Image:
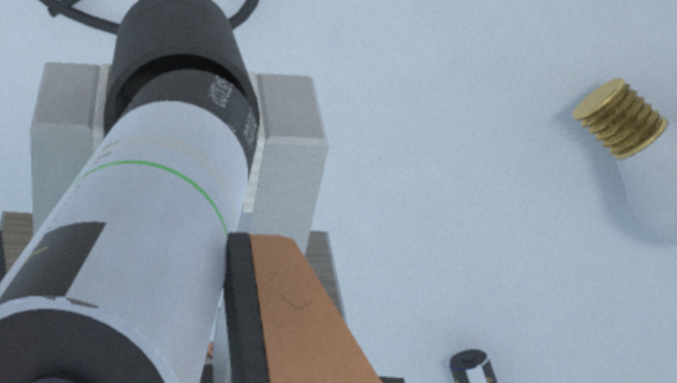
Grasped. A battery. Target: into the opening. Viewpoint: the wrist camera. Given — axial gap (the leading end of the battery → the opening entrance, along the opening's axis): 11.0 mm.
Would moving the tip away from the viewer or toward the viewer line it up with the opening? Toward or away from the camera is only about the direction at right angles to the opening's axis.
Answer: away

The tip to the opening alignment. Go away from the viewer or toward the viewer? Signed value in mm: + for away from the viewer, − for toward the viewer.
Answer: 1.7

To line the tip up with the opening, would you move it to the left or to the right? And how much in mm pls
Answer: left, 1.4 mm

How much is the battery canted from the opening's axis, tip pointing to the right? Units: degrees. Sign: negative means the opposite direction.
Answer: 11

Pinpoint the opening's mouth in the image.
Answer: [181, 121]

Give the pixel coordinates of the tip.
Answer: [190, 133]

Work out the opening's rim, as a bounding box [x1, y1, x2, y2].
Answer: [111, 53, 251, 184]

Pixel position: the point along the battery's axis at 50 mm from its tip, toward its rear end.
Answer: [117, 290]

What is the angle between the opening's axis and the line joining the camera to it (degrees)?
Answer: 19°

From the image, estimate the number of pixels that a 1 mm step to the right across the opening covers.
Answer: 5.9

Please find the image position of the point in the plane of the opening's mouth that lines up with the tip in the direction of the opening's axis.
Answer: [188, 110]
